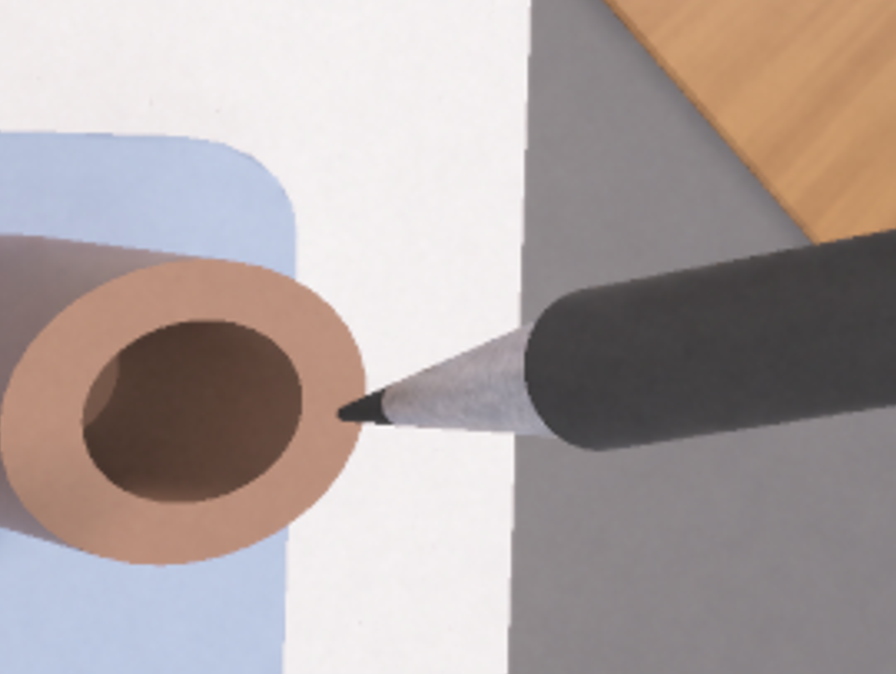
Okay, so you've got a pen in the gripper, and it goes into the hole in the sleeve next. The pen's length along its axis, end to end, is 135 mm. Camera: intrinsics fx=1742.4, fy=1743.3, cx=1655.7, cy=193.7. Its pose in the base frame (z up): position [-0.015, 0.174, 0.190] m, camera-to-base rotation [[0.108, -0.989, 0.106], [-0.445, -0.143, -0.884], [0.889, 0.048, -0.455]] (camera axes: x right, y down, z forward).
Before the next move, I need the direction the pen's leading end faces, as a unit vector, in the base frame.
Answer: [-0.23, 0.13, -0.96]
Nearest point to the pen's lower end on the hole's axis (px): (283, 429)
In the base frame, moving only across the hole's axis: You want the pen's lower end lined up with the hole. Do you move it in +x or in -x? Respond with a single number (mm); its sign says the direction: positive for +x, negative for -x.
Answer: -1
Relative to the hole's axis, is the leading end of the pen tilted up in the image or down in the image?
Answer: Down
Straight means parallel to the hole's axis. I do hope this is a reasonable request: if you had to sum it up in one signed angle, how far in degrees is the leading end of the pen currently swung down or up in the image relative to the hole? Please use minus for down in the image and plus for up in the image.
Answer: -14.5°
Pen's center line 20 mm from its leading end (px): (554, 377)
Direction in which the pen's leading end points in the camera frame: [-0.94, 0.16, 0.30]
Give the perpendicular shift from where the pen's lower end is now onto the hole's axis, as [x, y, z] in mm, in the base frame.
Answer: [-1.2, 3.6, 0.0]
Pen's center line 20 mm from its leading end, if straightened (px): (509, 445)
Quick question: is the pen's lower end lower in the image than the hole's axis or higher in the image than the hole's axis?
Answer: Higher
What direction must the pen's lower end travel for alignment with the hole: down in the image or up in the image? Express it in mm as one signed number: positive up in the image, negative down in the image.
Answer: -2
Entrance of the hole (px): (197, 411)
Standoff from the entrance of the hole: 12 mm
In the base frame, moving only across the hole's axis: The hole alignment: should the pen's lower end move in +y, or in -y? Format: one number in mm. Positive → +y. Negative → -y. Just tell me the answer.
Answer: 4
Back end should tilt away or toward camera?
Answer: toward
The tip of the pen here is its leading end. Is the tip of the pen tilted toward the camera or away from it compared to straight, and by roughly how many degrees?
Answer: Toward the camera, 5.0°
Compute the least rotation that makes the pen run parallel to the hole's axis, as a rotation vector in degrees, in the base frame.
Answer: [-7, -13, 0]
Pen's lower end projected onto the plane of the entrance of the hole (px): (257, 397)
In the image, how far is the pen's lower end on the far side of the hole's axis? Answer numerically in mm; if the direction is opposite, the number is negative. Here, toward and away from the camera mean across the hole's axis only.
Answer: 3
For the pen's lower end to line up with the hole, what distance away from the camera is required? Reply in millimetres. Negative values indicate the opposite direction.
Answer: -3
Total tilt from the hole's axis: 15.3°
